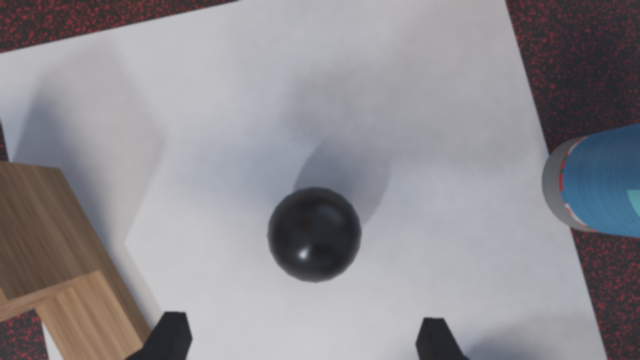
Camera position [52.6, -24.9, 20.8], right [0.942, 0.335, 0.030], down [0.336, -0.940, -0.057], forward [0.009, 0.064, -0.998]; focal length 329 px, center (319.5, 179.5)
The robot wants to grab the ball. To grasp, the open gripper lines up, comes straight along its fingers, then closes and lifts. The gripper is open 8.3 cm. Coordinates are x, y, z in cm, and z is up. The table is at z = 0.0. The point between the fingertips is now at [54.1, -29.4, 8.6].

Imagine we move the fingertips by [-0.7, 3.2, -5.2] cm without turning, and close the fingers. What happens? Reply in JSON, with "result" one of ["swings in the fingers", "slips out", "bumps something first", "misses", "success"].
{"result": "success"}

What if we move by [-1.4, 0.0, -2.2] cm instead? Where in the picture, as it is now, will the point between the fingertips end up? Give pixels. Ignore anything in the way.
[275, 297]

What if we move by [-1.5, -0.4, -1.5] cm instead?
[268, 311]
